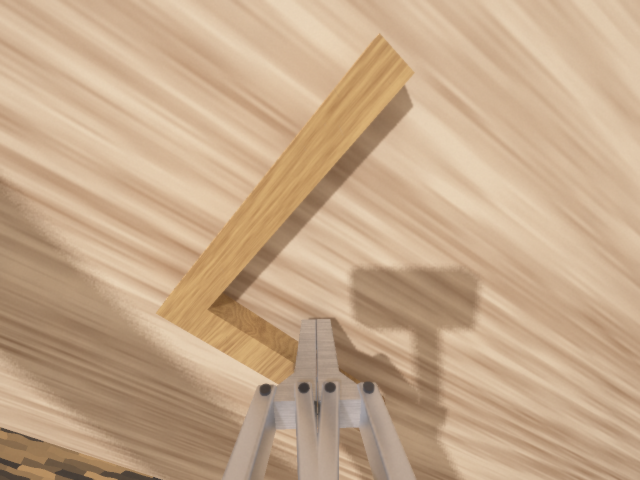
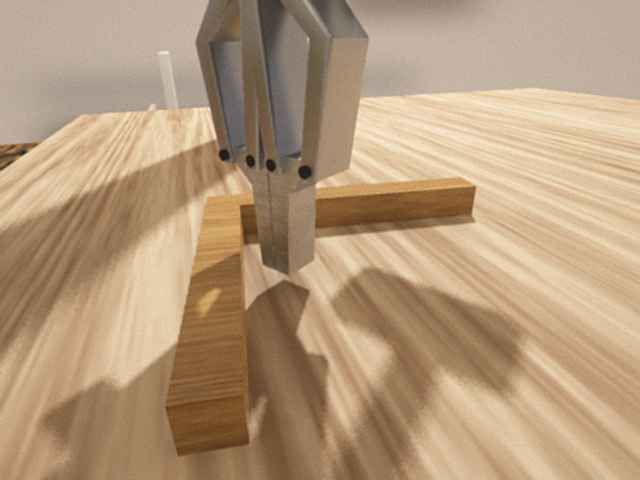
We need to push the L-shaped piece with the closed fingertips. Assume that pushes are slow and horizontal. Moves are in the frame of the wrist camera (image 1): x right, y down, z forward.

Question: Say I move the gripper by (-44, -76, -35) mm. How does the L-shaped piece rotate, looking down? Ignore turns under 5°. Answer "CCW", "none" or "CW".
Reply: none

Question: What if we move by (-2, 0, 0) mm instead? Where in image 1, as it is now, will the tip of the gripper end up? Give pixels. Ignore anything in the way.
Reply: (312, 331)

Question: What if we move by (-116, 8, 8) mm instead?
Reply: (111, 341)
